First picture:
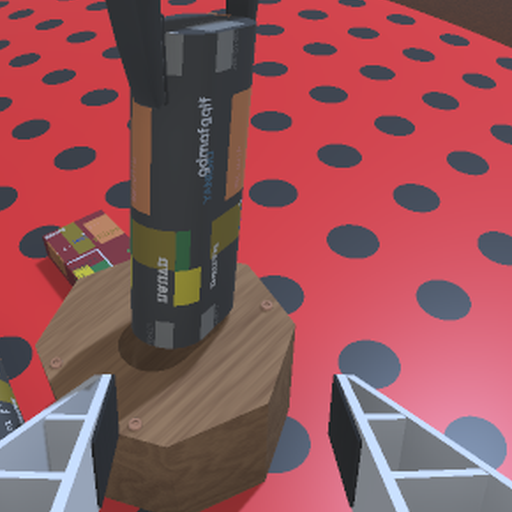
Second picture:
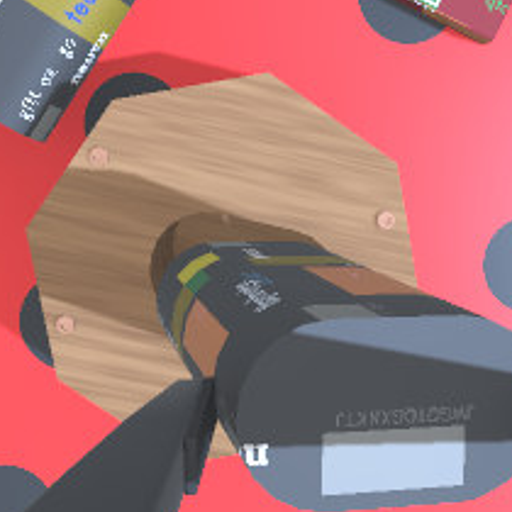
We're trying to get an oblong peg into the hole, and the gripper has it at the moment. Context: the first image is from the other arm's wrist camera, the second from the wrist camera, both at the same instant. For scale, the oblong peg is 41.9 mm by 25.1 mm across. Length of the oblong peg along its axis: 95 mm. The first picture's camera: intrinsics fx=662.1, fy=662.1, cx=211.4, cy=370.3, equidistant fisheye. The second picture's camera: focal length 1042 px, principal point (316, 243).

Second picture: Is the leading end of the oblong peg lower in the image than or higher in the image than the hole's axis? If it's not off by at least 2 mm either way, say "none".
lower

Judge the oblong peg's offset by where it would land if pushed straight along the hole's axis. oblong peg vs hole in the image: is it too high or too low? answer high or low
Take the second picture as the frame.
low
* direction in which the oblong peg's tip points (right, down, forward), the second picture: [-0.25, -0.10, 0.96]
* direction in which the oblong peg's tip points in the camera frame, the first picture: [-0.06, 0.78, 0.63]
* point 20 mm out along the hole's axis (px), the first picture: (167, 285)

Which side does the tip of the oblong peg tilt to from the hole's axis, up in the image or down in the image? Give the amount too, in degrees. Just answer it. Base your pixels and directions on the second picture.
1° down
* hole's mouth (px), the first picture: (172, 327)
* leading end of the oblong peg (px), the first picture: (183, 313)
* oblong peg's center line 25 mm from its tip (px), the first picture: (186, 247)

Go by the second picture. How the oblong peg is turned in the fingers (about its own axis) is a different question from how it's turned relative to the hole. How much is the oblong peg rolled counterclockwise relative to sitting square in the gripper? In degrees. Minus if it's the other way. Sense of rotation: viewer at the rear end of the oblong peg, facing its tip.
-1

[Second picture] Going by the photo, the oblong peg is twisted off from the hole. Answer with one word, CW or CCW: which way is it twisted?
CCW

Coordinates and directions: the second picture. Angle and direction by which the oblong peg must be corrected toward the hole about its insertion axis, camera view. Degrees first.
12° clockwise
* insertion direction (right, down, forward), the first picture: [0.05, 0.62, 0.78]
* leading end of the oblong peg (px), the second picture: (253, 299)
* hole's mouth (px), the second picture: (244, 277)

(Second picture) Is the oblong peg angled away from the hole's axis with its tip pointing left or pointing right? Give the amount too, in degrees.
13° left

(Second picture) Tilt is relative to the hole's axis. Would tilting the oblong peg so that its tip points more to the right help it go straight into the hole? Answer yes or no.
yes
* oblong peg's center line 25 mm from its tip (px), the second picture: (278, 318)
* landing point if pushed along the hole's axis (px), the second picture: (254, 293)
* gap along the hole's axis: 7 mm
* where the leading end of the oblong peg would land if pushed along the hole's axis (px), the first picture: (185, 326)
